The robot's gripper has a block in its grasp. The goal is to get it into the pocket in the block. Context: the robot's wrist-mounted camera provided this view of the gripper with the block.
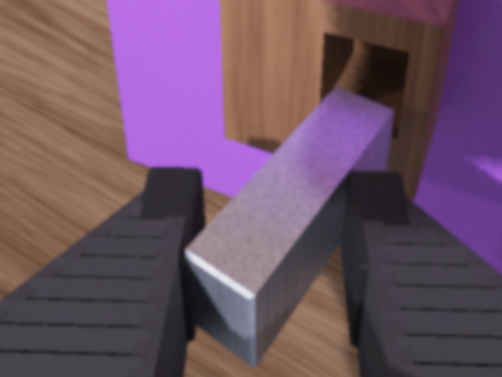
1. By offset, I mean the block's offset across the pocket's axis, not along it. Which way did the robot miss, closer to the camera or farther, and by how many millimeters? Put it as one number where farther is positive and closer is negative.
+2 mm
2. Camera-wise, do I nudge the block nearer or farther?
nearer
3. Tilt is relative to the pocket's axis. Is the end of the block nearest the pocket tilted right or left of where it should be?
right
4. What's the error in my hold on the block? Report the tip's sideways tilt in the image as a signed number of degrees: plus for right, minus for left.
10°
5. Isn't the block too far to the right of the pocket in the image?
Yes
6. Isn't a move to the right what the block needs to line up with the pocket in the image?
No
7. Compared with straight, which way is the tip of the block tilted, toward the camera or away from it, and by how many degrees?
Toward the camera, 4°
